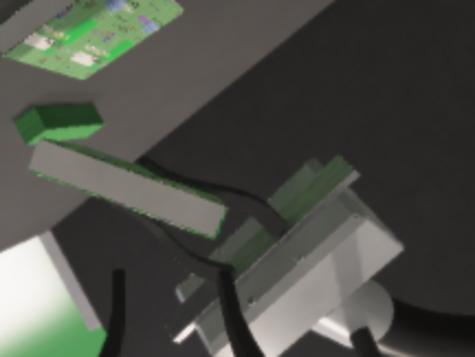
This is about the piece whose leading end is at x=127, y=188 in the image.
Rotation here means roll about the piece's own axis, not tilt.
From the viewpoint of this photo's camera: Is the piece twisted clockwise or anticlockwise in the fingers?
anticlockwise
